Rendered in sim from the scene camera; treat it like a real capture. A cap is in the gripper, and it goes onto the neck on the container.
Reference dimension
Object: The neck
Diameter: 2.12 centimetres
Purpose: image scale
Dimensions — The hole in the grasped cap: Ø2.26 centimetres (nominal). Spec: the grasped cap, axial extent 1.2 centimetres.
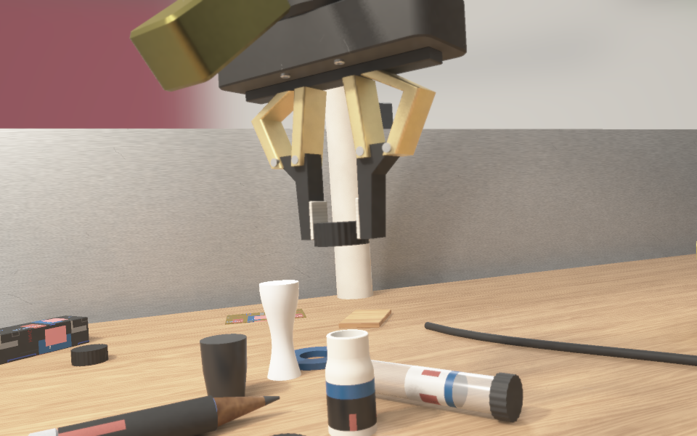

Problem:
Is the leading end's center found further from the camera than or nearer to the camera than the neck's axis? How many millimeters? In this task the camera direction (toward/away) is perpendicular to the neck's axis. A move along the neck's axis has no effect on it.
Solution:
Hard to tell from this view: somewhere between 9.0 mm nearer and 2.0 mm further. A closer look or another angle would help.
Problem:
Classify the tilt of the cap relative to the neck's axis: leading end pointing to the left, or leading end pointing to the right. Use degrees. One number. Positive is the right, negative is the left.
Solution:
0
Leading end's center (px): (342, 244)
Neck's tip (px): (347, 333)
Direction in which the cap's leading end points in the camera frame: [0.06, 1.00, 0.00]
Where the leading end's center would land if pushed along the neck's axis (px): (347, 333)
